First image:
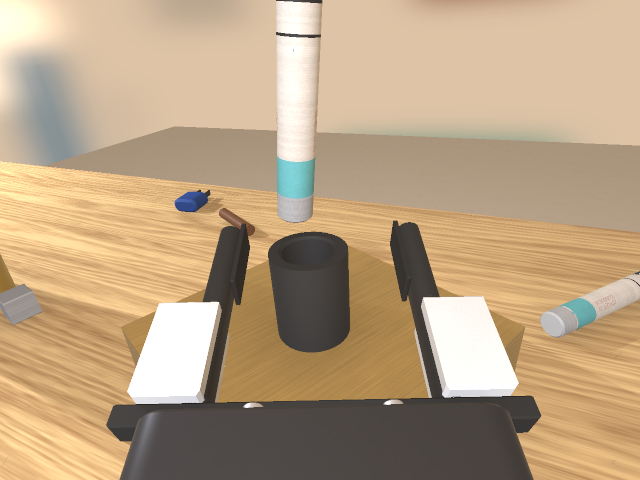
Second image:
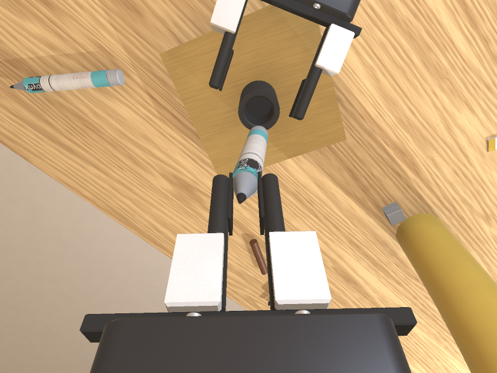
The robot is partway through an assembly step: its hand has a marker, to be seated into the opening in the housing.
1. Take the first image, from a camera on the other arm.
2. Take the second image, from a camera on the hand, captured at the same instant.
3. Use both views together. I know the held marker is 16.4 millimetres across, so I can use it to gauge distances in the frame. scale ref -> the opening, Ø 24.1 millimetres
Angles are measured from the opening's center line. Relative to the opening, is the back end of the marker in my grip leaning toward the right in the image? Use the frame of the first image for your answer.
Yes
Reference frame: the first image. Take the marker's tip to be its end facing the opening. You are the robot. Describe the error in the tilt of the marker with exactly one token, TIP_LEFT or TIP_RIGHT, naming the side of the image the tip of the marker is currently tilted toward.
TIP_LEFT
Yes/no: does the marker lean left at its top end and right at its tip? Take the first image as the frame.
no
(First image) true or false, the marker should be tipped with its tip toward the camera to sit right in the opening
true
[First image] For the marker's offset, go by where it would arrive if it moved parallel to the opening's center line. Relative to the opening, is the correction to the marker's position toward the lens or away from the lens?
Toward the lens
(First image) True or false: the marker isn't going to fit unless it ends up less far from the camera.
True
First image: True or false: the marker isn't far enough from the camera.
False
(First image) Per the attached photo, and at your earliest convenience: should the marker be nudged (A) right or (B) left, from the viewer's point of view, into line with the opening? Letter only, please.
A
